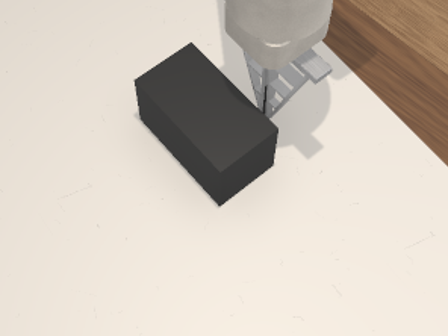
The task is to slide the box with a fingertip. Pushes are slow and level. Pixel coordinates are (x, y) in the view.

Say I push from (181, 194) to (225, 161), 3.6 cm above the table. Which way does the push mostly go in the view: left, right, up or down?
right

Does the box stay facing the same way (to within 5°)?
No
